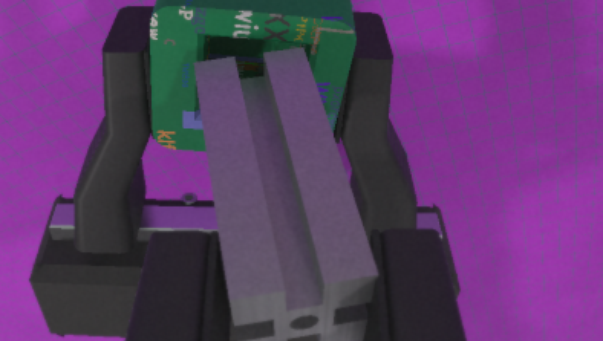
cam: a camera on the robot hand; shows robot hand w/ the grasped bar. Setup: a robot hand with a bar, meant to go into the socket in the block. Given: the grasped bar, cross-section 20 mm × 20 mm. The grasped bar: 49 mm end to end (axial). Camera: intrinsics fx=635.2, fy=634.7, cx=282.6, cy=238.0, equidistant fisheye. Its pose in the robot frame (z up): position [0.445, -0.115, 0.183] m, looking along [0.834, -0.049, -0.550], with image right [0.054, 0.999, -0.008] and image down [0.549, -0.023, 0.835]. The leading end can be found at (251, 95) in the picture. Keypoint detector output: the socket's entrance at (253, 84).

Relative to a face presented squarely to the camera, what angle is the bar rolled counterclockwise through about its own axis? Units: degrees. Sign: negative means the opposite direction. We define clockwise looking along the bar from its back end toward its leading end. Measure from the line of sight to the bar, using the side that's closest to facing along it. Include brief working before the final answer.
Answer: Across its leading end, its midline runs from (199, 103) to (303, 88)
Square to the camera, that would run from (200, 107) to (302, 83)
So it's rolled about 6° clockwise
So: -6

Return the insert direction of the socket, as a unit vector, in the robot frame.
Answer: [0.04, -0.01, -1.00]

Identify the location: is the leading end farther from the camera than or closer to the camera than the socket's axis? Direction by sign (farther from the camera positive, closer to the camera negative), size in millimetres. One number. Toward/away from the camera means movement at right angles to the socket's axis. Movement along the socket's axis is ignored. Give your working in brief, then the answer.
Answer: Leading end at (251, 95), socket at (253, 84)
Gap along the axis ≈ 4.7 mm
Pushed straight in, it lands at (252, 79)
Its miss has a component of 4.4 px closer to the camera
Scale that way ≈ 3.85 px/mm
Offset = 4.4 / 3.85 = 1.1 mm
So: -1.1

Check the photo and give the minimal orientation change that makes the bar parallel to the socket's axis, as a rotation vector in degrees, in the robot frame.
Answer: [11, -1, 0]

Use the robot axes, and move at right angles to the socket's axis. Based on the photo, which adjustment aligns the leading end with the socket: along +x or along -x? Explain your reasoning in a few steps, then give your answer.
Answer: Move right ≈ 0.1 mm, along [0.13, 0.99, 0.00]
Move farther from the camera ≈ 1.1 mm, along [0.99, -0.13, 0.04]
x: 0.1 × 0.13 + 1.1 × 0.99 = 1.1 mm
So: +x

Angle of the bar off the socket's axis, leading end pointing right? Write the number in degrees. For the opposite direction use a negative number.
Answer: -11

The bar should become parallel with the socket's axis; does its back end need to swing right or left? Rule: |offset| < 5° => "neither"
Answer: Left

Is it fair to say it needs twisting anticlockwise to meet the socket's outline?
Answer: No

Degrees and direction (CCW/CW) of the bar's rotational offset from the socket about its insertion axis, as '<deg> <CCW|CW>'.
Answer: 8 CCW
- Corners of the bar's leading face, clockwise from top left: (193, 62), (303, 47), (302, 124), (205, 139)
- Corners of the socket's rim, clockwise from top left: (203, 38), (312, 48), (297, 125), (200, 116)
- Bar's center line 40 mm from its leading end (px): (292, 270)
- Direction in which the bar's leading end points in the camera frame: [-0.18, -0.80, 0.57]
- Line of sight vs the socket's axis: 40°
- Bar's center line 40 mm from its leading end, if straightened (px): (242, 272)
